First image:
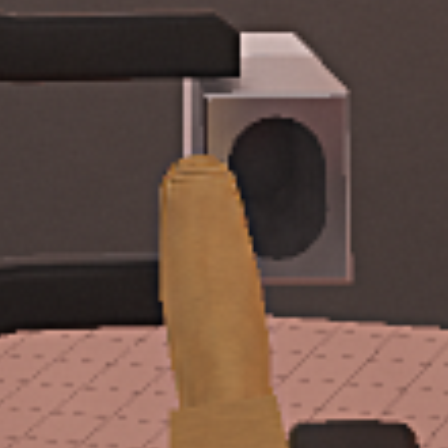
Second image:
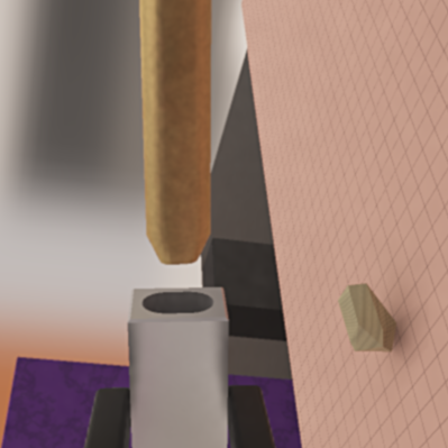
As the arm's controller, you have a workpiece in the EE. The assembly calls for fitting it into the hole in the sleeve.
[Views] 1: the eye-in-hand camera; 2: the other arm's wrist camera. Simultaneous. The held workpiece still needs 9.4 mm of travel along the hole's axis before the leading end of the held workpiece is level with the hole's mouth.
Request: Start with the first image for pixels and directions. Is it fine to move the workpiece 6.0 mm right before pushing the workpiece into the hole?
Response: No. Roll the workpiece 7° clockwise, as seen from its back end. Then make that move, and slide it straight in.

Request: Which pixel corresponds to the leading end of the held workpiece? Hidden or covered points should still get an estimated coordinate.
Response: (201, 209)

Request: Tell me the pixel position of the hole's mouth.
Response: (277, 188)

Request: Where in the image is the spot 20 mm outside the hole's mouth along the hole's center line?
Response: (294, 225)

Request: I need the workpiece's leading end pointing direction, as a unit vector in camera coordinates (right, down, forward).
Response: [-0.02, 0.04, 1.00]

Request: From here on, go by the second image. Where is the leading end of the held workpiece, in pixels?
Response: (178, 259)

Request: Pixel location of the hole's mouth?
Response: (177, 302)

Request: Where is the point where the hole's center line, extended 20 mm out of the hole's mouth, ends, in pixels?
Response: (176, 174)

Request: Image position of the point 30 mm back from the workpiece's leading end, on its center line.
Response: (176, 37)

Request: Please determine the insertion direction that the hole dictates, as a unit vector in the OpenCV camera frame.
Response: [0.00, 0.95, 0.32]

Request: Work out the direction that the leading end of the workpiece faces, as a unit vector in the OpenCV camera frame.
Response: [0.00, 0.94, 0.33]

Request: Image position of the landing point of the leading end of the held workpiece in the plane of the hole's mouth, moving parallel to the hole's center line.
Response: (179, 320)

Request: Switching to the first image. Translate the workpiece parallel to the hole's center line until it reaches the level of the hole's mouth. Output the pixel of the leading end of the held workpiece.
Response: (198, 192)

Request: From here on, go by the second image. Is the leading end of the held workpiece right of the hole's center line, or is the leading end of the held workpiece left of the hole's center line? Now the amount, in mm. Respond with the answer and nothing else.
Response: right, 0.2 mm

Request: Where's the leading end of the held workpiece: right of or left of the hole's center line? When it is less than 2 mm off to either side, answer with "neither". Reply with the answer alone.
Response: neither

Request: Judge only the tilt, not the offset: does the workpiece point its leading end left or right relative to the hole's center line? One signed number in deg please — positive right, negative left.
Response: 0
